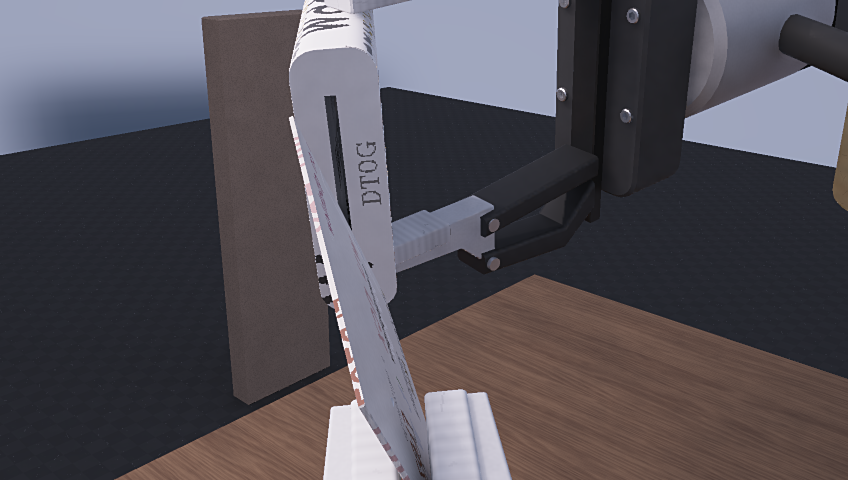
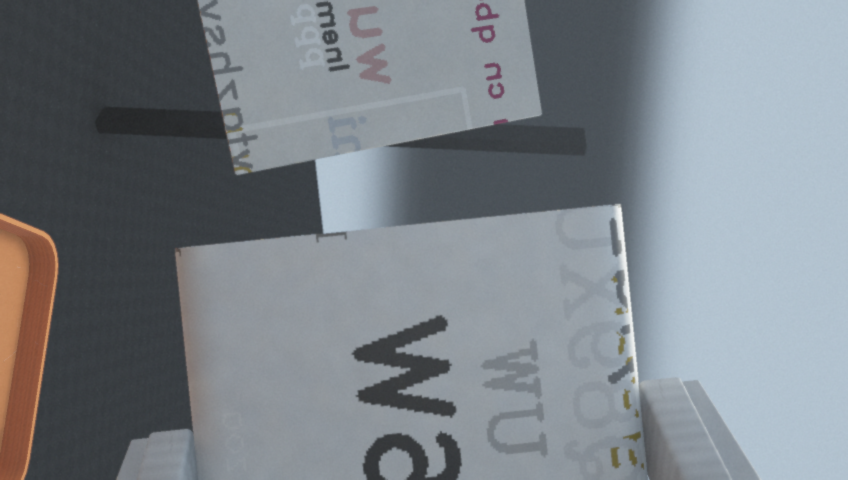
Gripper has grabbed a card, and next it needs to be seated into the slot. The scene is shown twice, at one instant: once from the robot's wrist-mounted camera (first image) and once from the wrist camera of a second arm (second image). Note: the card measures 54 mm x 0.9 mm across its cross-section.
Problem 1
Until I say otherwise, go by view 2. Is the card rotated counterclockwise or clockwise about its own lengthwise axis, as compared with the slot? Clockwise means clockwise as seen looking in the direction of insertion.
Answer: Counterclockwise
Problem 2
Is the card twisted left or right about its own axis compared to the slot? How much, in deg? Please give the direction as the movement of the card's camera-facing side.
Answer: Right, 16.9°
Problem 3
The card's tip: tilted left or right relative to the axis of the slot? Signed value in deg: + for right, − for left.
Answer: 4.9
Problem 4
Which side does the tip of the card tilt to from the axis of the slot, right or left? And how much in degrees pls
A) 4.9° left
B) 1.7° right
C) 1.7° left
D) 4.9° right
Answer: D
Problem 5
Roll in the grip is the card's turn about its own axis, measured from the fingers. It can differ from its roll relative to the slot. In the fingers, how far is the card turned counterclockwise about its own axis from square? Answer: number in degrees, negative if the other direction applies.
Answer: 16.5
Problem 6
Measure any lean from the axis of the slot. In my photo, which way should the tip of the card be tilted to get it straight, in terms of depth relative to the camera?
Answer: Toward the camera
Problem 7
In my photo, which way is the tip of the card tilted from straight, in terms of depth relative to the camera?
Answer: Away from the camera
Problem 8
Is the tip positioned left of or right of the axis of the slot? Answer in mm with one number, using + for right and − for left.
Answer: 4.5
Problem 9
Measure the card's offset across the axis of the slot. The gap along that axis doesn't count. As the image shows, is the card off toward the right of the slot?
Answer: Yes
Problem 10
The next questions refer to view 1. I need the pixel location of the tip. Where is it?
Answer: (340, 213)
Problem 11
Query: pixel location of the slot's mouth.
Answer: (343, 203)
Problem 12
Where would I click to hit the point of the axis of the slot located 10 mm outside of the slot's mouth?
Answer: (342, 222)
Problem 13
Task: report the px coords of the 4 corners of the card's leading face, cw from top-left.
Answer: (291, 122), (295, 120), (382, 290), (378, 291)
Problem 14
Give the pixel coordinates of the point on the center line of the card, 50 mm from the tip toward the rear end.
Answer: (382, 356)
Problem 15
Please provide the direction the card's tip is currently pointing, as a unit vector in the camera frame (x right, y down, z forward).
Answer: [-0.24, -0.54, 0.81]
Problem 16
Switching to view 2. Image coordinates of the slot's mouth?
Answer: (379, 229)
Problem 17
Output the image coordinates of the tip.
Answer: (397, 143)
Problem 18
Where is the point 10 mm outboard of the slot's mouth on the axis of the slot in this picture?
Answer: (373, 169)
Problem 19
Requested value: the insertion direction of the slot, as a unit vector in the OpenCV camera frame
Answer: [0.10, 1.00, 0.00]
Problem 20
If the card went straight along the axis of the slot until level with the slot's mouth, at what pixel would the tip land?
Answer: (406, 226)
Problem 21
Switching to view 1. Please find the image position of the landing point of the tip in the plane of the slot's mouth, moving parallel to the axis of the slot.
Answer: (341, 186)
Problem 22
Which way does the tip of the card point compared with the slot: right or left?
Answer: Left
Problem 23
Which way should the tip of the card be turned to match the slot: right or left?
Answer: Right
